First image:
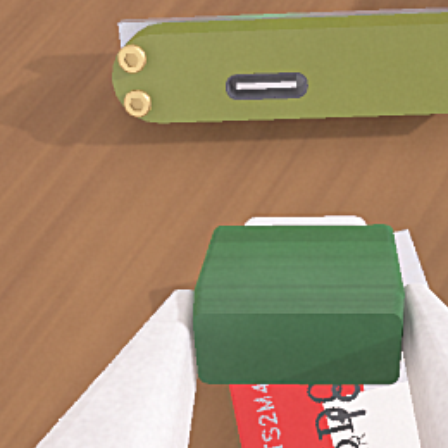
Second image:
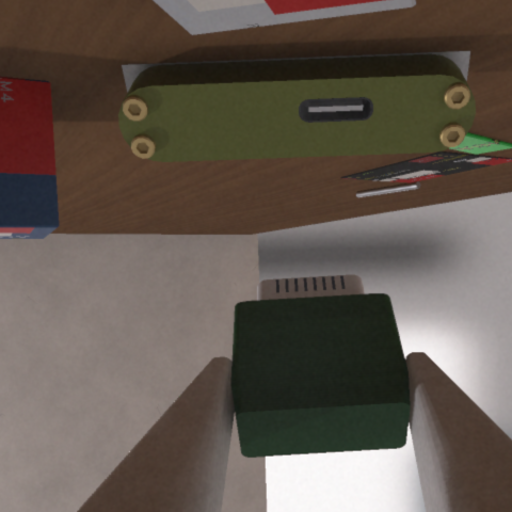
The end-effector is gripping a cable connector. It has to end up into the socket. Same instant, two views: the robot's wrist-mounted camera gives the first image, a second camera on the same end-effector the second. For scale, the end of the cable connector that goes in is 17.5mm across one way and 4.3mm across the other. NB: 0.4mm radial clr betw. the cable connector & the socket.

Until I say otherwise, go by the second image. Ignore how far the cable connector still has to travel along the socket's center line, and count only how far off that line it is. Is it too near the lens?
Yes
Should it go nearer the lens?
No
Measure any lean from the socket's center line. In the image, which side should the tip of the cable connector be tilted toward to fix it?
Right
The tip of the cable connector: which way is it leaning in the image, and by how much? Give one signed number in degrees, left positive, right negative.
3°
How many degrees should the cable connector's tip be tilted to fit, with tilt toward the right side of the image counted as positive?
3°
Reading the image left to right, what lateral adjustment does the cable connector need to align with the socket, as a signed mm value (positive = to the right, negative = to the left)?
+7 mm
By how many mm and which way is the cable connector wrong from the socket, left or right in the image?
7 mm left
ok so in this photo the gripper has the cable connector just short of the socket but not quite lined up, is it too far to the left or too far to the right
too far to the left
